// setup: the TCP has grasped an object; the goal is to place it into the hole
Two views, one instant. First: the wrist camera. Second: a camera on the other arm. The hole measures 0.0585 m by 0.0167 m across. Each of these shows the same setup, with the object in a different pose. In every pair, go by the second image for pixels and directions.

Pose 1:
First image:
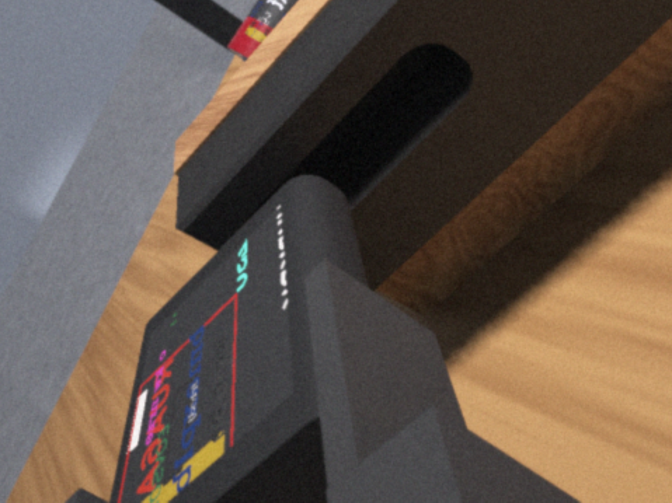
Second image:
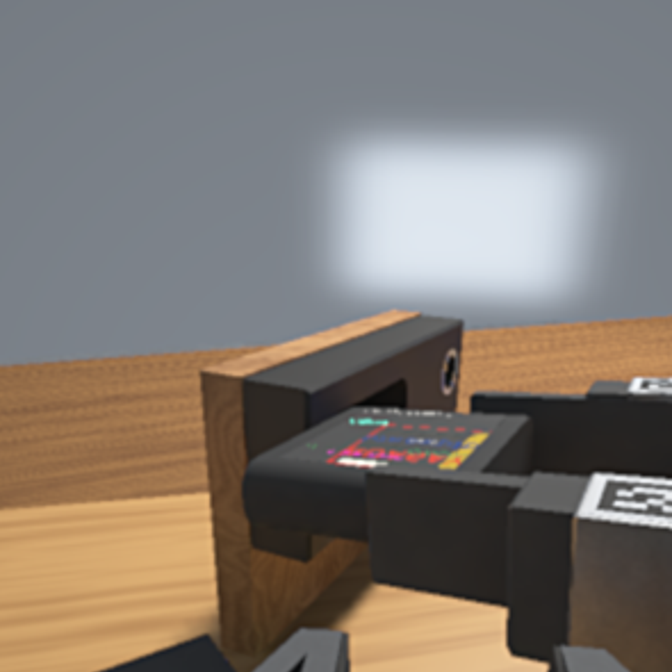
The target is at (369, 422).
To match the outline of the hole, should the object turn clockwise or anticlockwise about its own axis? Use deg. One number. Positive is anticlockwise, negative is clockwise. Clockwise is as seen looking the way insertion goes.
1

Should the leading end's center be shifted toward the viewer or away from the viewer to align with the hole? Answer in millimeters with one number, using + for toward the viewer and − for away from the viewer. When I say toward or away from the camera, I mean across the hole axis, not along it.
-32.5

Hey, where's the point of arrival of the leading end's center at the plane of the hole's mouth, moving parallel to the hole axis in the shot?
(308, 459)

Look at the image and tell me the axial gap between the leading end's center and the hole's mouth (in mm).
1.0

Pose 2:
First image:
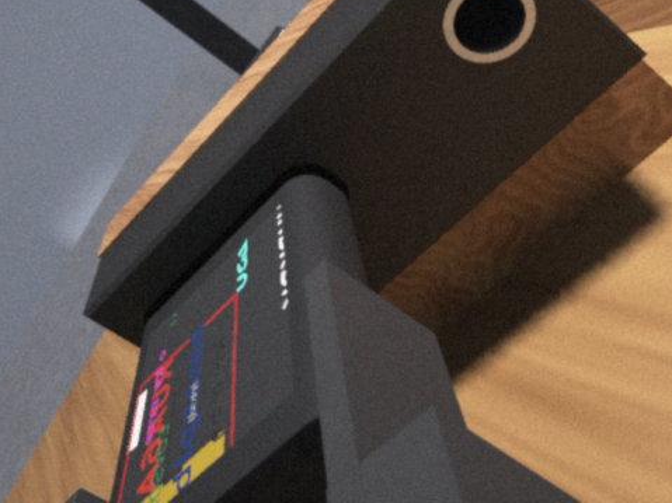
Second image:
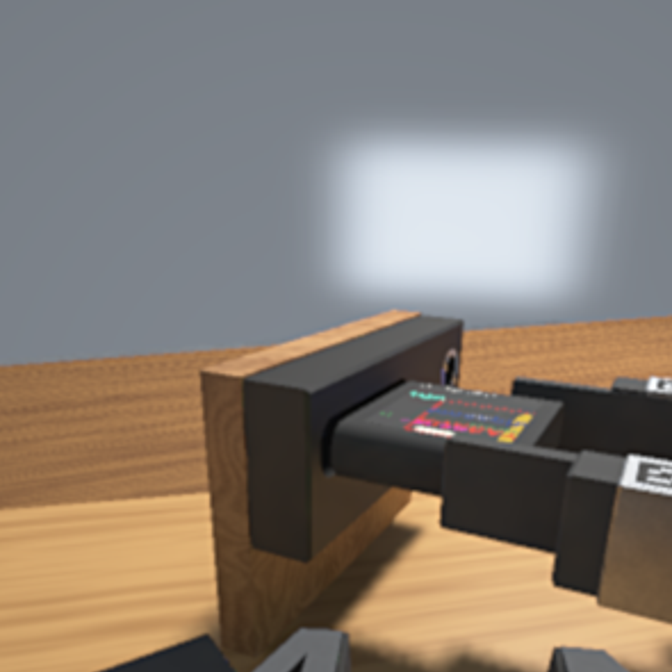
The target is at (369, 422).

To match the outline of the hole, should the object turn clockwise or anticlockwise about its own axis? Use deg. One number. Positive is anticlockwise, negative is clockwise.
0

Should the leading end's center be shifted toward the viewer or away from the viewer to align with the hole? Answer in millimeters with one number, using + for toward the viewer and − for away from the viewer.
0.0

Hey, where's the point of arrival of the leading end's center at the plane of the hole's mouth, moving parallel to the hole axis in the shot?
(369, 422)

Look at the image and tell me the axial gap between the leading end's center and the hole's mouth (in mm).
2.8

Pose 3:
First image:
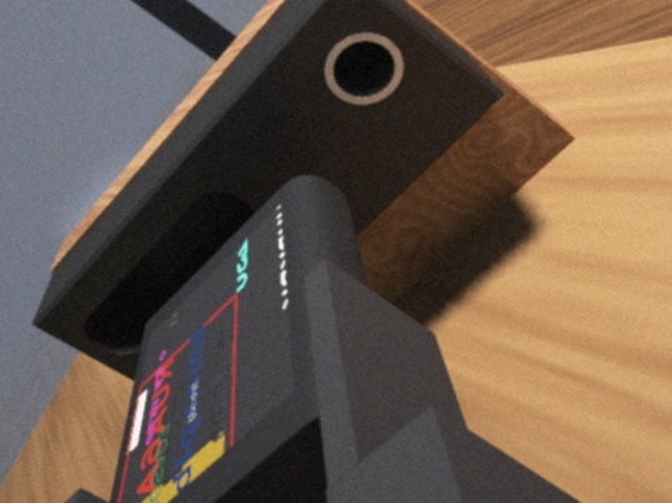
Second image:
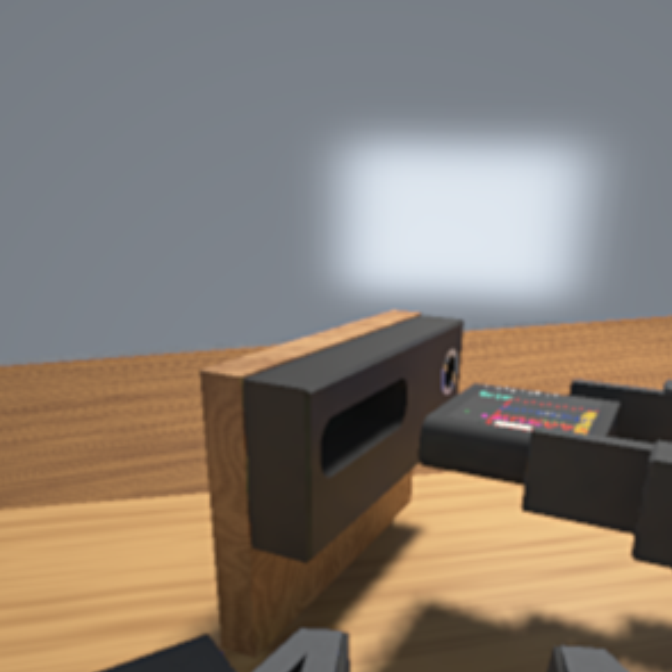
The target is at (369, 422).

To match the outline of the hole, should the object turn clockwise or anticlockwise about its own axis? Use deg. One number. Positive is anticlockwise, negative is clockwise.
1

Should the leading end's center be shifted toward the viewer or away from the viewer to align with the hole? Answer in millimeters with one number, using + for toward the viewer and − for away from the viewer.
25.1

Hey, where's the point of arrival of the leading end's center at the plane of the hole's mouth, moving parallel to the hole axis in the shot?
(402, 413)

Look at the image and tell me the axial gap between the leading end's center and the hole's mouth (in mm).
16.7

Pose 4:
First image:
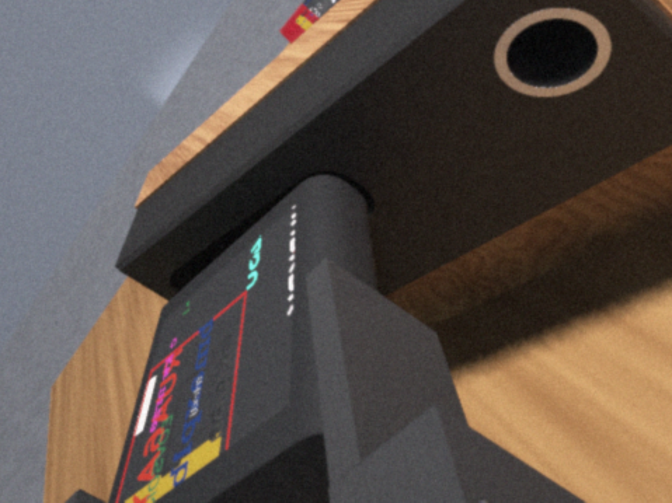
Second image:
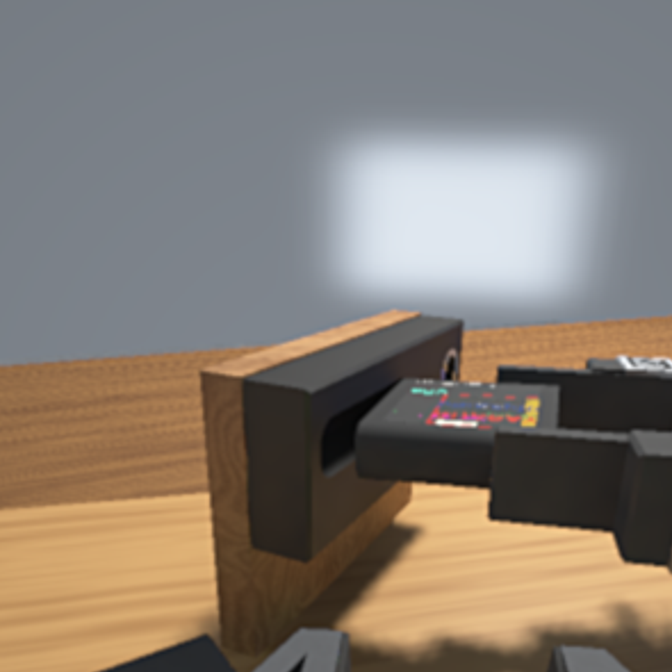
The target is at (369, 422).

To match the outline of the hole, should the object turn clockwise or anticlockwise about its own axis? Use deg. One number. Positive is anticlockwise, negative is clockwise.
0

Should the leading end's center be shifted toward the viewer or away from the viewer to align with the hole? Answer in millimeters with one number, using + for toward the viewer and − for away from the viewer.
-0.4

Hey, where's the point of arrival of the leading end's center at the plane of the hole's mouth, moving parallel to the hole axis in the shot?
(369, 421)

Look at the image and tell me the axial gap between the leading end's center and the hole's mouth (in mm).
4.8
